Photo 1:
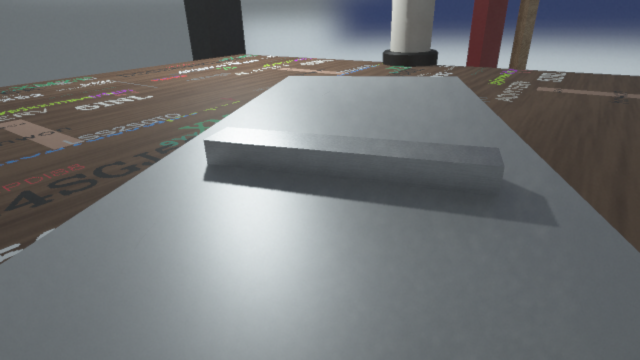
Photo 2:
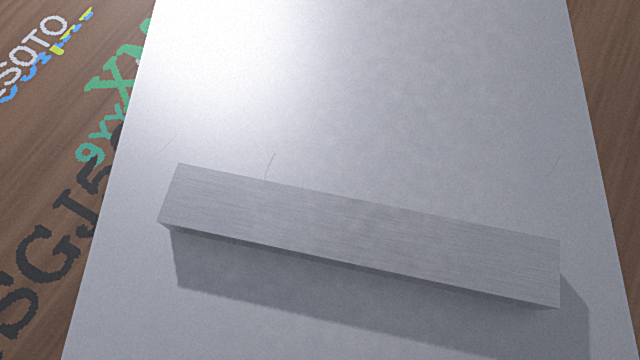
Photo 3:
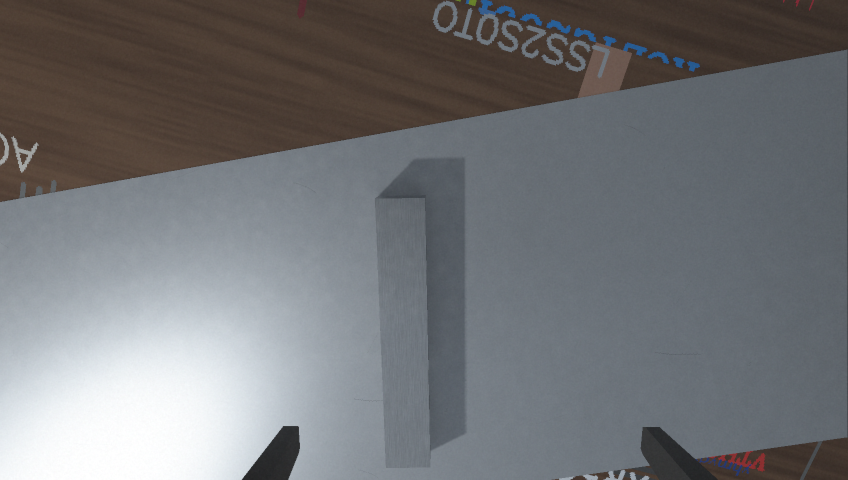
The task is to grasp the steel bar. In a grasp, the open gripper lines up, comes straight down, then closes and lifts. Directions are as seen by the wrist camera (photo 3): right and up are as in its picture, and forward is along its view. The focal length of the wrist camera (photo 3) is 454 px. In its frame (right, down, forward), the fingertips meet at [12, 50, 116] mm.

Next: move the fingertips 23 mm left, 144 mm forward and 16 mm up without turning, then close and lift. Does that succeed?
Yes.

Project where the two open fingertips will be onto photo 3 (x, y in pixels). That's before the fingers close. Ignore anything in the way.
[327, 300] and [479, 300]
